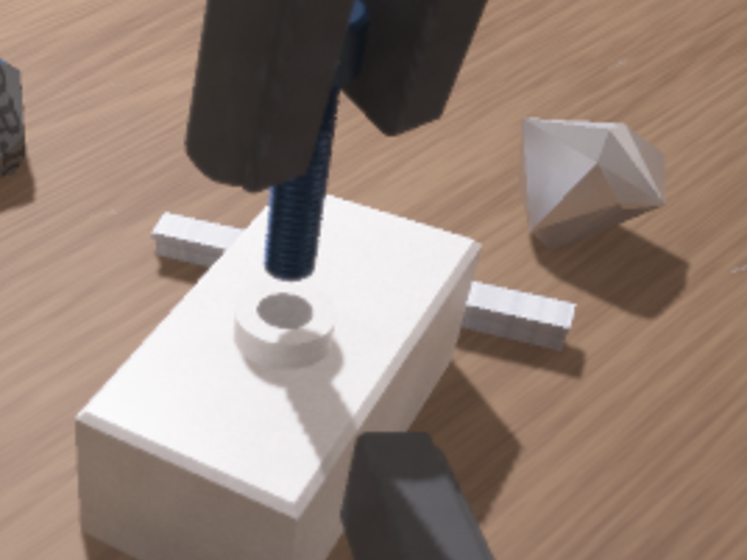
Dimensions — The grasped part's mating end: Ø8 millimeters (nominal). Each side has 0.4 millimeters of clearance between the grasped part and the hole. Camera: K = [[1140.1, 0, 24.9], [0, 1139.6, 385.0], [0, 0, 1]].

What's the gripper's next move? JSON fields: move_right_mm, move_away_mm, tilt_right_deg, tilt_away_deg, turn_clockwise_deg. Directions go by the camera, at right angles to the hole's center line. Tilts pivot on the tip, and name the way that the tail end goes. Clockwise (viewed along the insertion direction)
{"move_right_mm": 0.2, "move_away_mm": 0.1, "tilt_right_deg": 0, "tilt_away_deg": 0, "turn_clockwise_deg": 0}
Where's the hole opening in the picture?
(285, 310)
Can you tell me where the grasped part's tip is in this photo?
(288, 267)
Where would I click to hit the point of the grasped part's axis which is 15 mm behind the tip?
(298, 183)
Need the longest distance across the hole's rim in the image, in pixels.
58 px
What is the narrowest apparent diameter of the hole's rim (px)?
36 px
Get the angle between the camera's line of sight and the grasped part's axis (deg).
52 deg
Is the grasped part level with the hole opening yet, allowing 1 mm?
No
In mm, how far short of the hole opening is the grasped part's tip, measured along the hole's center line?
8.7 mm
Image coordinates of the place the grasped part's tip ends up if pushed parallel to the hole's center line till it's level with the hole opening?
(283, 310)
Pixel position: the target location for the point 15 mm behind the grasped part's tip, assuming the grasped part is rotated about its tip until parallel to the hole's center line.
(298, 183)
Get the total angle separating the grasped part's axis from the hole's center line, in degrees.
0 deg
